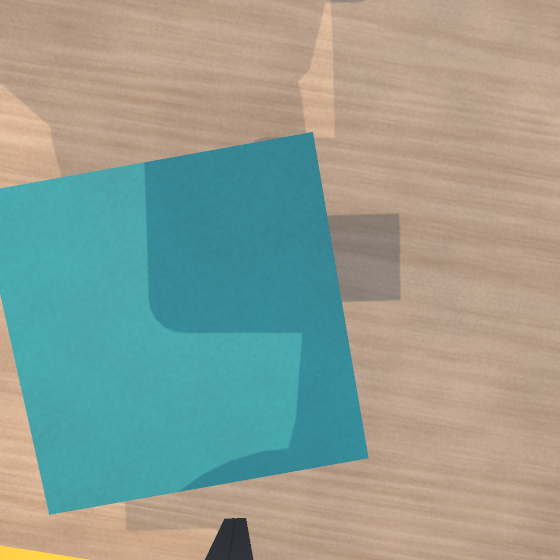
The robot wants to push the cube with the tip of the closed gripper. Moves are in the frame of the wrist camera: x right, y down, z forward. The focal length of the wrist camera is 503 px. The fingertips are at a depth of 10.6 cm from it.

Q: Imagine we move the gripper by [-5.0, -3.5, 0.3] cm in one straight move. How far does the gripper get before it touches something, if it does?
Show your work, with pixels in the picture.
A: Path of the gripper's tip: [236, 534] to [5, 367]
Height above the table: 3.2 cm to 2.6 cm
After 2.2 cm, a finger hits the cube at [79, 509].
Answer: About 2.2 cm

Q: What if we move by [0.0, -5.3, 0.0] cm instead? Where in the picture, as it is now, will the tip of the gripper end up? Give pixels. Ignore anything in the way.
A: [236, 284]
